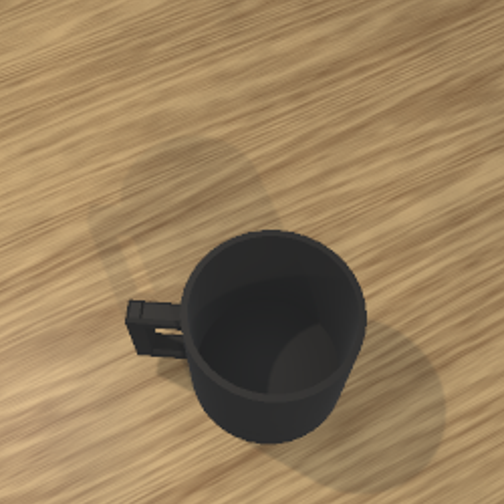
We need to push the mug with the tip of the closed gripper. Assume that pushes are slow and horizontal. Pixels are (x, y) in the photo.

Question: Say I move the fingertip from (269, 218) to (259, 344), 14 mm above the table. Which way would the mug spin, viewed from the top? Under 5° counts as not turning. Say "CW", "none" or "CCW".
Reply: none
